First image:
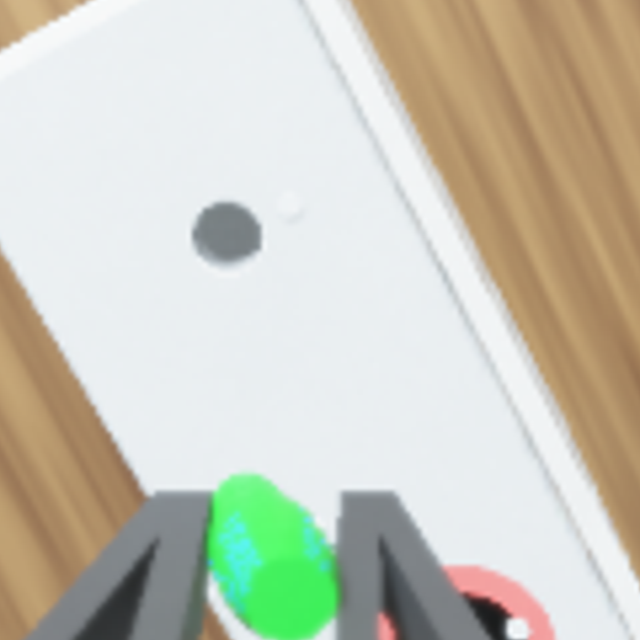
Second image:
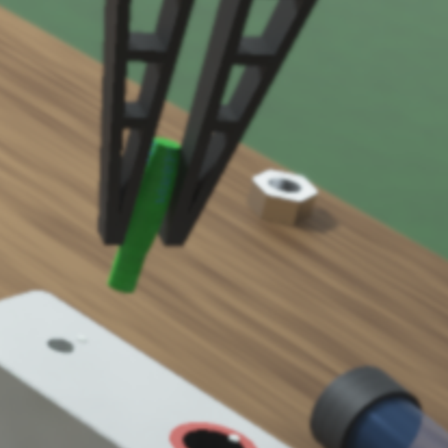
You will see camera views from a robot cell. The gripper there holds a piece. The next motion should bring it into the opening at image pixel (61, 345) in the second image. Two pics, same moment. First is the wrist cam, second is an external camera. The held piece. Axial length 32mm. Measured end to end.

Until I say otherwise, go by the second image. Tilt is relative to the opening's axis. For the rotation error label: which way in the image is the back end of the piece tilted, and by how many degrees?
Right, 5°

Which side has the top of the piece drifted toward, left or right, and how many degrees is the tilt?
Right, 5°

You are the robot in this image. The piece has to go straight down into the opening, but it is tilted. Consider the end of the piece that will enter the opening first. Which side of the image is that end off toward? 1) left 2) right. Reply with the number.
1

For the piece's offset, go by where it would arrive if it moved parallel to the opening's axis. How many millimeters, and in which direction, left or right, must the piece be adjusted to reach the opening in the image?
9.3 mm, left

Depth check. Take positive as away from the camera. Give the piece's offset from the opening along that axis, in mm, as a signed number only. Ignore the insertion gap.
-14.6

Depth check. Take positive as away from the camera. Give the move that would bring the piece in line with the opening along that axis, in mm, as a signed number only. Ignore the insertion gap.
+14.6

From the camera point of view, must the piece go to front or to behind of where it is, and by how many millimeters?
To behind, 14.6 mm

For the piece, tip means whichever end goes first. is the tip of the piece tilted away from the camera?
no
